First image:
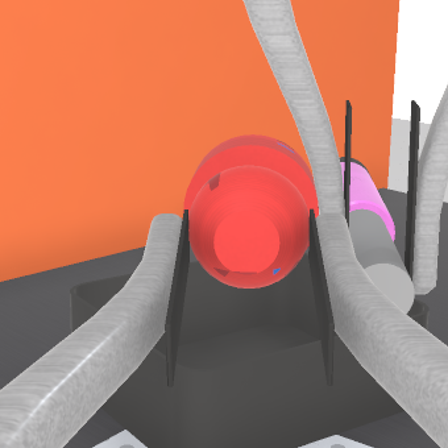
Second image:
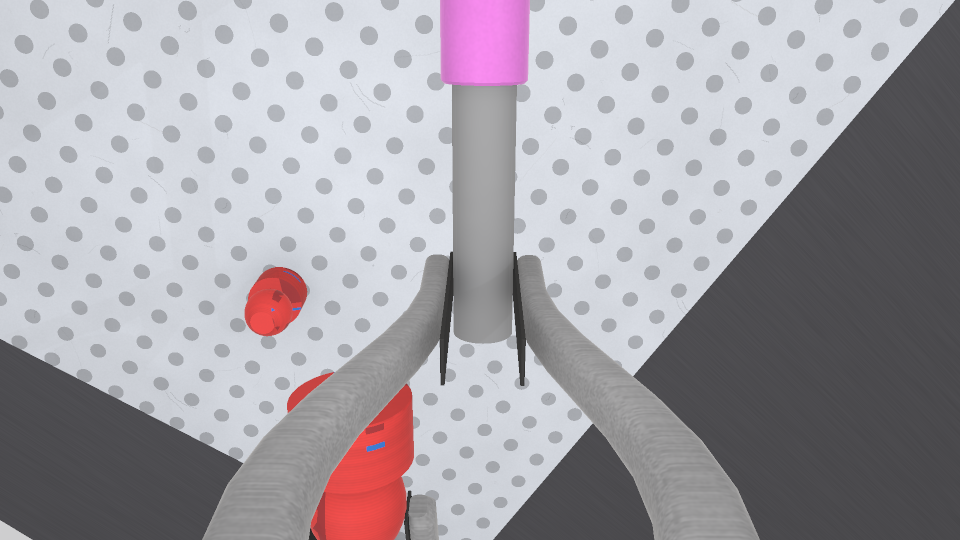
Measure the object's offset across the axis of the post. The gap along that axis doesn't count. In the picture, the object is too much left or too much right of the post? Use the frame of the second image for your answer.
Too much left
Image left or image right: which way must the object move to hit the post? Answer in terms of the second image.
Image right
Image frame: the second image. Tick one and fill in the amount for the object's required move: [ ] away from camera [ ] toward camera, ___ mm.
Away from camera, 19 mm
